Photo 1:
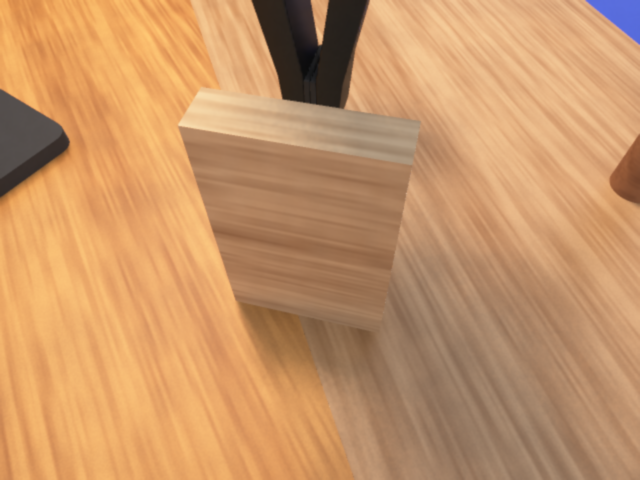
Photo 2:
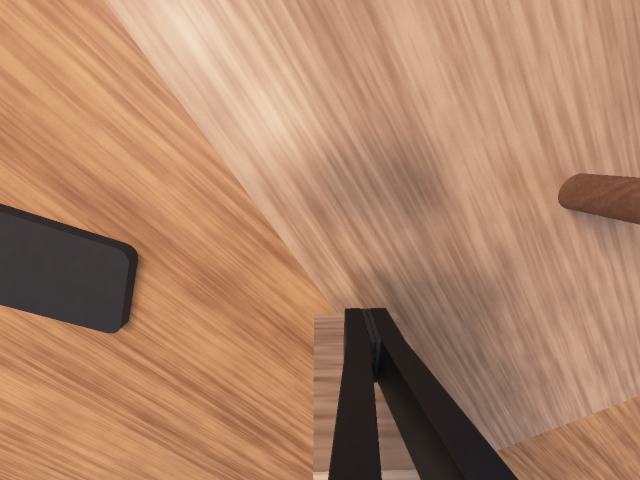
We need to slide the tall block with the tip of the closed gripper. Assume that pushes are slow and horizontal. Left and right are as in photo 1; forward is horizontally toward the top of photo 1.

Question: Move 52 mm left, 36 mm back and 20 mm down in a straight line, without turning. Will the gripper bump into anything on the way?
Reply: Yes.
